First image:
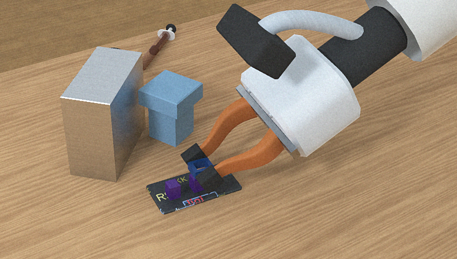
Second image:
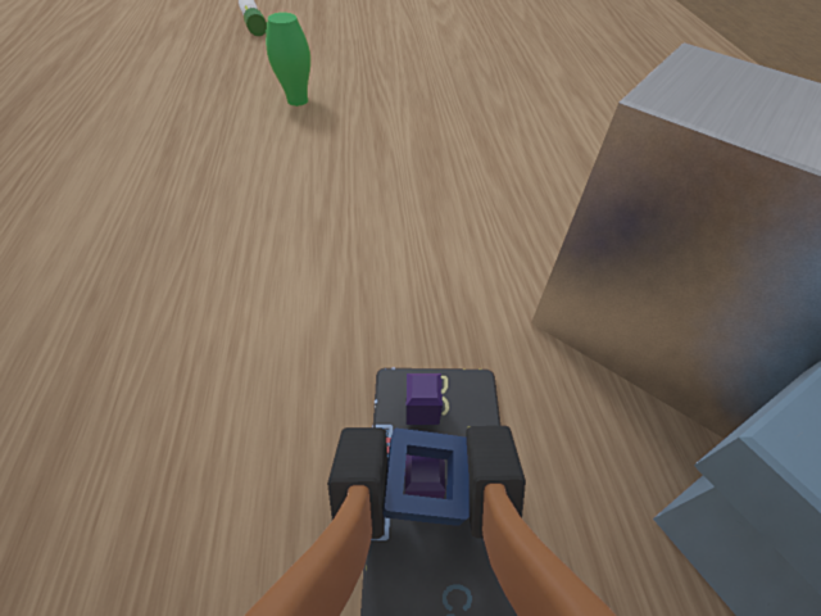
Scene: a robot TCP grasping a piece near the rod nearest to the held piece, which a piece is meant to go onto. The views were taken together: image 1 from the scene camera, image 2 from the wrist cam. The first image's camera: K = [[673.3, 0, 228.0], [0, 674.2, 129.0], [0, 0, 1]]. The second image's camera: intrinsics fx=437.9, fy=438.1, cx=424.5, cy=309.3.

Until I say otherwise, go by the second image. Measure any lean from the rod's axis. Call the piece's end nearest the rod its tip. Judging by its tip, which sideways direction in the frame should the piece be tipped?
Right

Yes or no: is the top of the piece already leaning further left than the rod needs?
no

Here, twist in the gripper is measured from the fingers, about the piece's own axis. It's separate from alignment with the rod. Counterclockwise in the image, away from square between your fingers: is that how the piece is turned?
No

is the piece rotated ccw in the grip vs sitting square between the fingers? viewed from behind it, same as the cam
no

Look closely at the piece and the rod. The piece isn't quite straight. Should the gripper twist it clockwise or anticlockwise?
anticlockwise

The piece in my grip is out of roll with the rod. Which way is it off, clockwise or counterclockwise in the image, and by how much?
Clockwise, by 3.9°.

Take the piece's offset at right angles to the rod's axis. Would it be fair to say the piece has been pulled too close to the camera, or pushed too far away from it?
pulled
